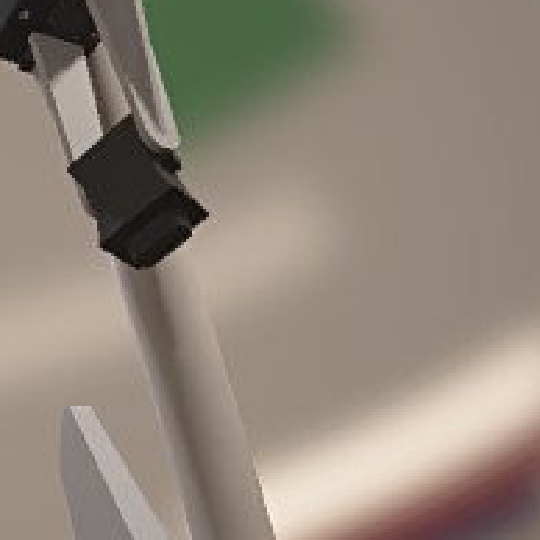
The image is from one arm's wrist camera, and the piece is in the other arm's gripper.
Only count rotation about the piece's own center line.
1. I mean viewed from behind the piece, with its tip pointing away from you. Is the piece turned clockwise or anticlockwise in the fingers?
anticlockwise
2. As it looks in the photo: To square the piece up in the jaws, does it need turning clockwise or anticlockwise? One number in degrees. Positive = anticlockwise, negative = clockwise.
21.0
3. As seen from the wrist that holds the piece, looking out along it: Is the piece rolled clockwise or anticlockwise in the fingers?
anticlockwise
